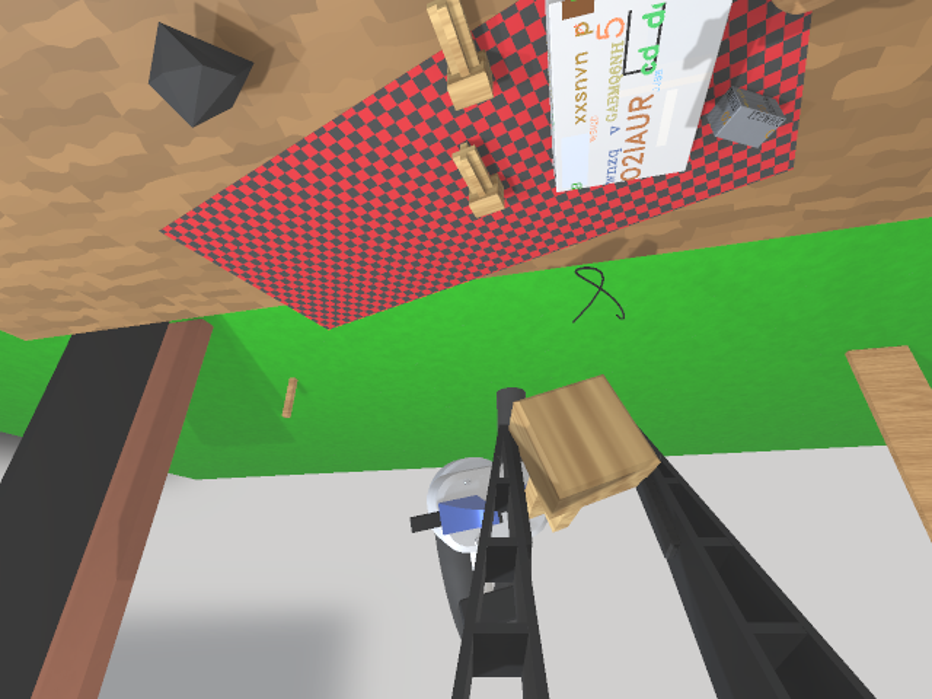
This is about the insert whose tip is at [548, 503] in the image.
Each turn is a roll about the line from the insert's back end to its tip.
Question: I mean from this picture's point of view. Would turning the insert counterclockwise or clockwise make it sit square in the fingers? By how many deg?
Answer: clockwise, 19°
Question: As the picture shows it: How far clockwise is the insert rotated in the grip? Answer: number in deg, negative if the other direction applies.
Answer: -19
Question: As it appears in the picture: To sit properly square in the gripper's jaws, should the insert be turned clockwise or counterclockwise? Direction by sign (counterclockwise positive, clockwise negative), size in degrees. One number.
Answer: -19
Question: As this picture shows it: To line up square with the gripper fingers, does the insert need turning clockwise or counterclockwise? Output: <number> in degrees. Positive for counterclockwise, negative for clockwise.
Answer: -19
